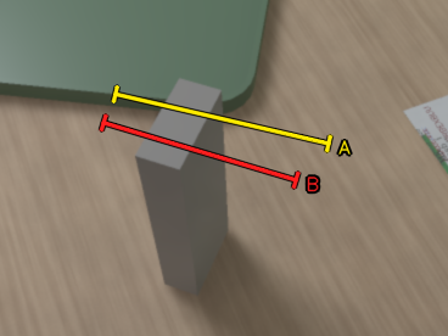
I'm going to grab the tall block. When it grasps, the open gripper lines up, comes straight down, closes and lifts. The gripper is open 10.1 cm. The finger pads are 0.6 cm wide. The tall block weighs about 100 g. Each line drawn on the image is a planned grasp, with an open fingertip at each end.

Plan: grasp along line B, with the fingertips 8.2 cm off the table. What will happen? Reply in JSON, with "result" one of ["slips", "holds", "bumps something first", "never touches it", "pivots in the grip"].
{"result": "holds"}
